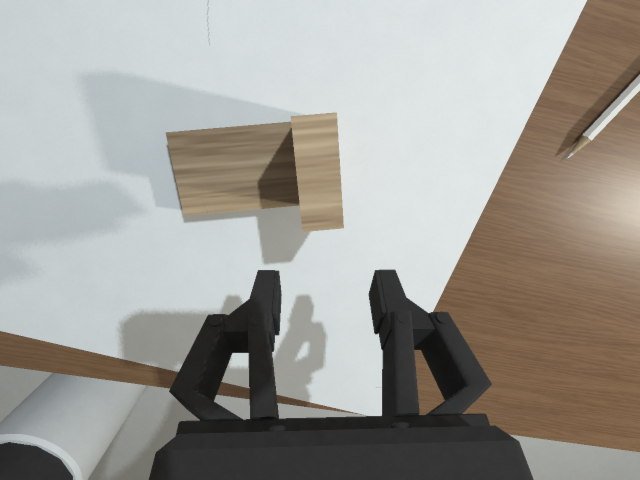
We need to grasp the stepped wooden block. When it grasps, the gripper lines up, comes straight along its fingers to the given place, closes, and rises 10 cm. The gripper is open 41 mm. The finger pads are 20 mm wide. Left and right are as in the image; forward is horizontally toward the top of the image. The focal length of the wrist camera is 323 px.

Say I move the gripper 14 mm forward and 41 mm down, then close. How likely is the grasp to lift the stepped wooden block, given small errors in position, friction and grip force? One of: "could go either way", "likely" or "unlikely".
could go either way

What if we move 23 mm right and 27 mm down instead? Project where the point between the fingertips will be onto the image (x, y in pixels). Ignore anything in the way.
[366, 259]

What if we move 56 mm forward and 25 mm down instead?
[323, 150]

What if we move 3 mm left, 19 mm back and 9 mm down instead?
[318, 308]

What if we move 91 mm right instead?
[521, 279]

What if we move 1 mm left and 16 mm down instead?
[322, 268]

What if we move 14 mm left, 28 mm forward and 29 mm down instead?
[296, 207]

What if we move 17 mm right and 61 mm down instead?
[347, 239]

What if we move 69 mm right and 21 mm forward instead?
[483, 235]
